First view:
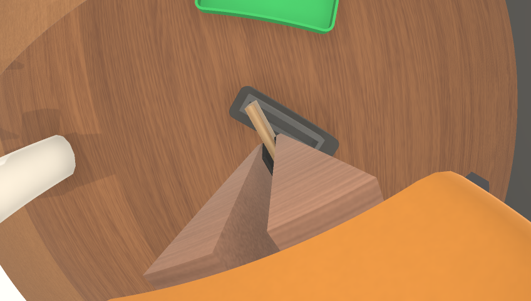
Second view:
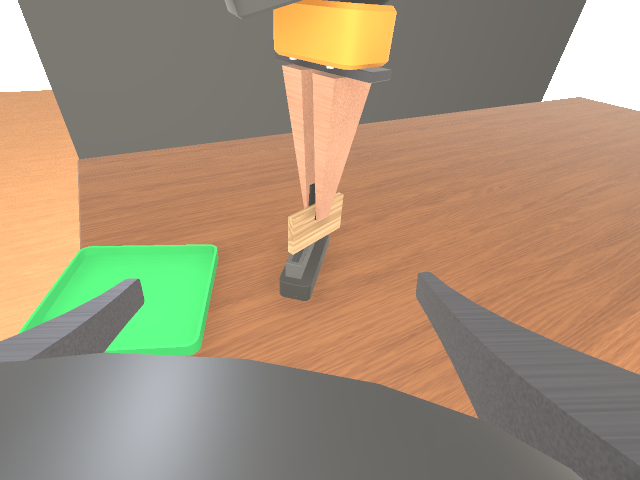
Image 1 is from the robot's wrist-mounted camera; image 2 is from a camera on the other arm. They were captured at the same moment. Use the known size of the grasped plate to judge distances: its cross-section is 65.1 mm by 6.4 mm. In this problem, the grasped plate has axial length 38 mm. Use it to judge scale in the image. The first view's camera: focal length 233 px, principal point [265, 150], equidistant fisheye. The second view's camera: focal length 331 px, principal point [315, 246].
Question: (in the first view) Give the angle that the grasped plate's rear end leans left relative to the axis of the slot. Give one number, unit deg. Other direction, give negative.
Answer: 0
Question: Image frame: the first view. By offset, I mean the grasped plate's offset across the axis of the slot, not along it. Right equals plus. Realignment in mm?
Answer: 9 mm
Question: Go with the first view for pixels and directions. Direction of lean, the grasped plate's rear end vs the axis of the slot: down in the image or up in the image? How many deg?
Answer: Up, 1°
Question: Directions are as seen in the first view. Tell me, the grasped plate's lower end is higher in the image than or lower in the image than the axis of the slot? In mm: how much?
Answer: Lower, 9 mm
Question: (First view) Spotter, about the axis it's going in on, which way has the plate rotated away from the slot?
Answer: Clockwise
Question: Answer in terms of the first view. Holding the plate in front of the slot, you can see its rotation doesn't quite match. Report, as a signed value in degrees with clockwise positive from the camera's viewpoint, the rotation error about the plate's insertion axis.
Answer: +31 degrees
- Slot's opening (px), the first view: [283, 125]
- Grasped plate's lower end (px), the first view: [272, 138]
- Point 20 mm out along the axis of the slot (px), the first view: [285, 130]
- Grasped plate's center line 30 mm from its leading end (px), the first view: [274, 149]
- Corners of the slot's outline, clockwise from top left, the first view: [249, 101], [318, 142], [314, 148], [245, 108]
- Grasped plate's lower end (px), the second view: [315, 239]
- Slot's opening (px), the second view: [303, 241]
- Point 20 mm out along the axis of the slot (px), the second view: [304, 224]
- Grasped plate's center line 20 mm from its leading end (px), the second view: [316, 221]
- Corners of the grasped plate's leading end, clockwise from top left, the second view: [288, 251], [335, 225], [339, 227], [292, 255]
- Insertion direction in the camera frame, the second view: [-0.06, 0.79, 0.61]
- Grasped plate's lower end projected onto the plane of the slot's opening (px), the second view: [315, 245]
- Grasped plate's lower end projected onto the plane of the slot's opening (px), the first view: [272, 136]
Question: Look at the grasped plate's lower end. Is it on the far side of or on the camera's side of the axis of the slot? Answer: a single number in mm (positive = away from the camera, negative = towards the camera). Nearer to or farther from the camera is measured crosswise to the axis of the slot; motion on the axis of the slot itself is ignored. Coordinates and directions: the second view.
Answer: -5
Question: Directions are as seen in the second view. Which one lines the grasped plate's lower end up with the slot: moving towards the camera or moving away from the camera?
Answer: Away
